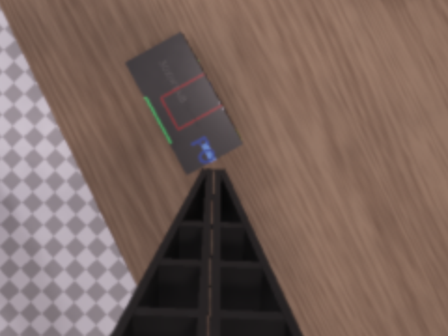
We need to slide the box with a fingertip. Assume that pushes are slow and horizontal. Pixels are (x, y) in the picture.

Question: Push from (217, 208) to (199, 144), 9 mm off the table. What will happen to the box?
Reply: It slides along with almost no turn.
